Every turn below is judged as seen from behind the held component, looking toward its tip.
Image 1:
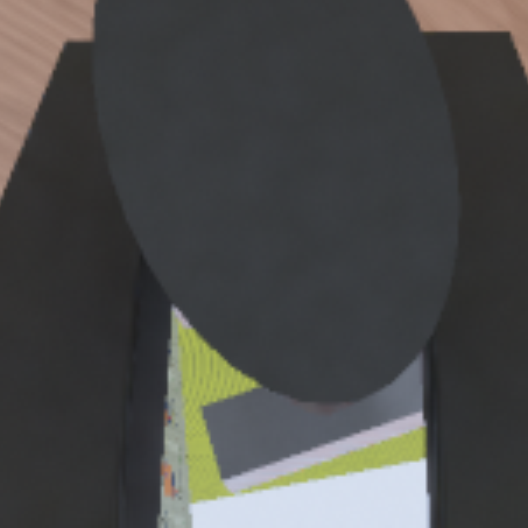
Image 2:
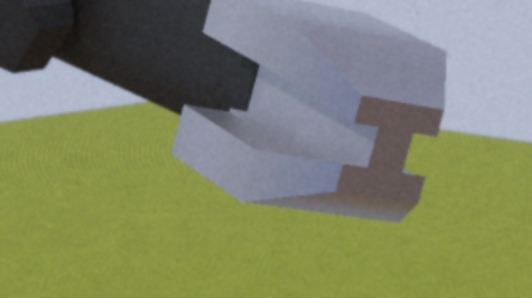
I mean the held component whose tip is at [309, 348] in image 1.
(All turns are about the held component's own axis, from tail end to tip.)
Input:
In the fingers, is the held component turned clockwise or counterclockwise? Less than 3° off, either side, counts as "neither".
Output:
counterclockwise
